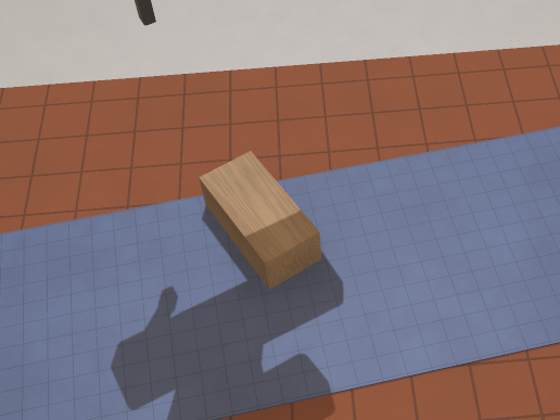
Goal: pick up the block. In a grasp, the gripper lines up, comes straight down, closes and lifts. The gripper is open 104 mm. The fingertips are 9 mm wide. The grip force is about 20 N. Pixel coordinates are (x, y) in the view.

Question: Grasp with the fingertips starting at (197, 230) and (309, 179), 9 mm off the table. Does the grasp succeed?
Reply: Yes
